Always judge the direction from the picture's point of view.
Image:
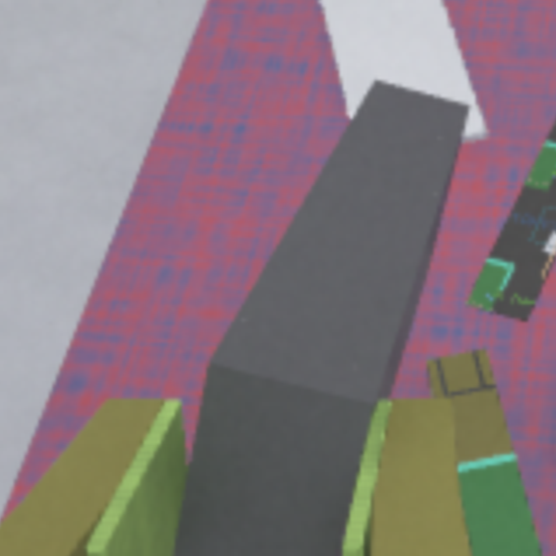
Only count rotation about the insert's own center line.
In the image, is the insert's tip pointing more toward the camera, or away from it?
Away

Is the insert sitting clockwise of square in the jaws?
Yes
